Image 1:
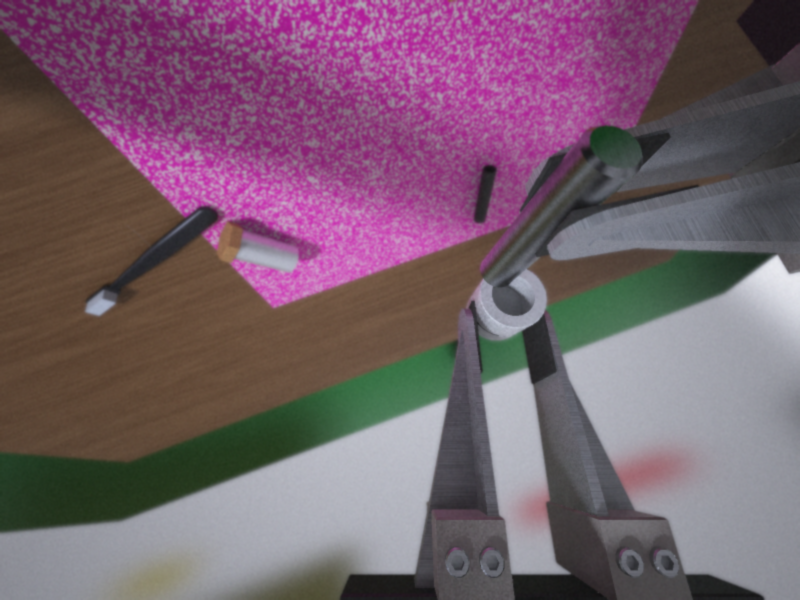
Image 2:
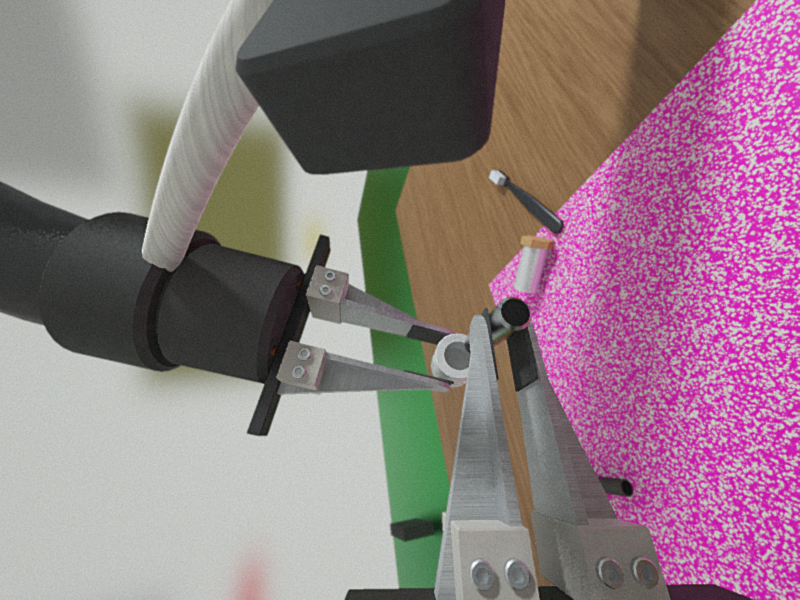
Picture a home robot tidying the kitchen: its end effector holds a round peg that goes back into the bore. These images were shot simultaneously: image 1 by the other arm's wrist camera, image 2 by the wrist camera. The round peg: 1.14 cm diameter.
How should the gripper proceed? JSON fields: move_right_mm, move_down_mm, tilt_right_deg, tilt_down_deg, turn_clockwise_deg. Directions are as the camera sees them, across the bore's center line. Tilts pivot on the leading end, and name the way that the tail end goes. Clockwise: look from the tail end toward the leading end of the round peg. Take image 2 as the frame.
{"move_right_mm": -7.8, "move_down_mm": 4.6, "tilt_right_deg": 0, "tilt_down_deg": -6, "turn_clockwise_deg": 0}
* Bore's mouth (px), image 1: [513, 295]
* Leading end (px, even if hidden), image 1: [496, 272]
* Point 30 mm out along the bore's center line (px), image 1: [555, 256]
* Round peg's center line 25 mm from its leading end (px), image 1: [534, 232]
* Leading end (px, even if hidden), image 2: [475, 344]
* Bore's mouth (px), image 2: [458, 355]
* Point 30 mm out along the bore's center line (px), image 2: [472, 335]
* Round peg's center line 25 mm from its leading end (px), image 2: [490, 332]
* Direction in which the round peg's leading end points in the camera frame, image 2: [-0.01, 0.32, 0.95]
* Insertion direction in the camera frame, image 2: [-0.01, 0.42, 0.91]
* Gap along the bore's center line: 3.3 mm
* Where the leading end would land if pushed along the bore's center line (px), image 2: [474, 346]
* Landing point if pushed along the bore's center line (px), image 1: [493, 275]
